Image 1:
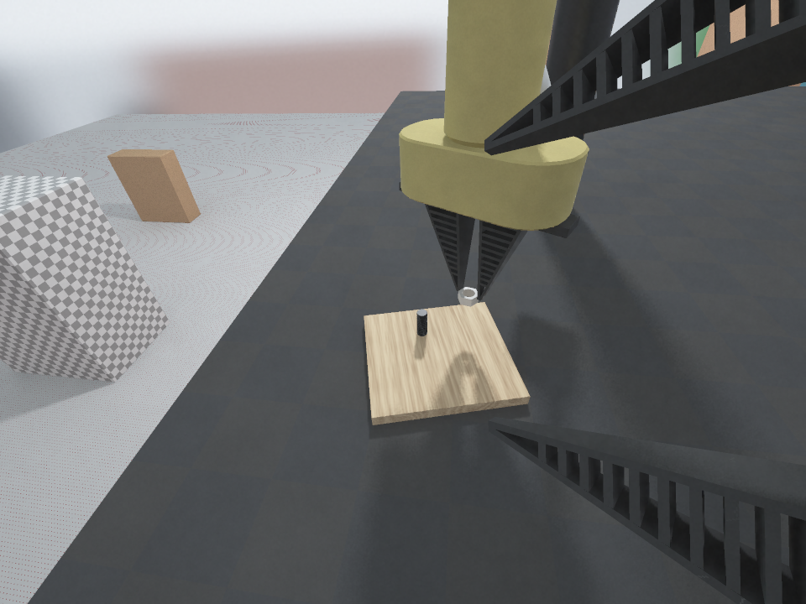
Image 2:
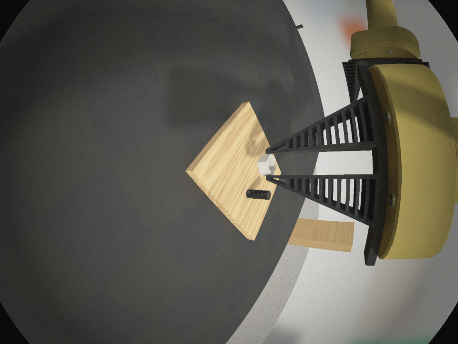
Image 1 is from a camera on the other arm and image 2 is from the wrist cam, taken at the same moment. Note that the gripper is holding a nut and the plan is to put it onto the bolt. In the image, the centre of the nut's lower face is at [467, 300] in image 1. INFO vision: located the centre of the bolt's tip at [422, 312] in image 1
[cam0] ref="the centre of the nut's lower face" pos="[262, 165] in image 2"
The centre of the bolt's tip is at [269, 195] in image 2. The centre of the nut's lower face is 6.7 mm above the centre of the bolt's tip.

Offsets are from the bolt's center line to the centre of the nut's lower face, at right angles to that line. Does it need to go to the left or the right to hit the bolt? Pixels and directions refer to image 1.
left
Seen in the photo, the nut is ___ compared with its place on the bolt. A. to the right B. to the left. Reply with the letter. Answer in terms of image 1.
A
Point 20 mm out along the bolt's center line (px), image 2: [292, 196]
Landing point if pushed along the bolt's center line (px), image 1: [467, 307]
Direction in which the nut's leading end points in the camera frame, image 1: [0.03, 0.77, 0.64]
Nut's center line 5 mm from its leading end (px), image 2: [269, 165]
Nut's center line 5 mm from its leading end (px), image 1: [468, 295]
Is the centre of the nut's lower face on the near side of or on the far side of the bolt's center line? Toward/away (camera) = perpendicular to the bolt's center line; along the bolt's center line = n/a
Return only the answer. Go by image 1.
Far side
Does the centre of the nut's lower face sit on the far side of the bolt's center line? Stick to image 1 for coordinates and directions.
Yes
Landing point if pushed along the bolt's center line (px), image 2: [254, 165]
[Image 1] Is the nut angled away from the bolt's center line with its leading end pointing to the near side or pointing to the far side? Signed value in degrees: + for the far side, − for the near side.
0
